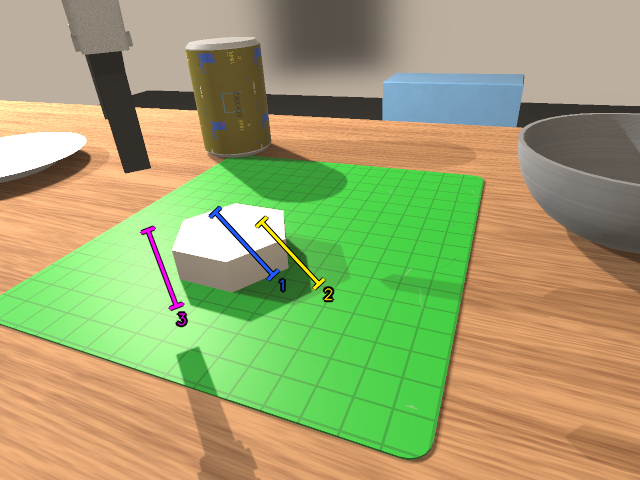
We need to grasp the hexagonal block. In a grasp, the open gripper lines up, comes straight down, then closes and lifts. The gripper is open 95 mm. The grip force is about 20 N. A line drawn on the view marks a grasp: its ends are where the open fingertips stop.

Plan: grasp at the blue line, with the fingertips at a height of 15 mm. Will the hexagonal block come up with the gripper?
Yes
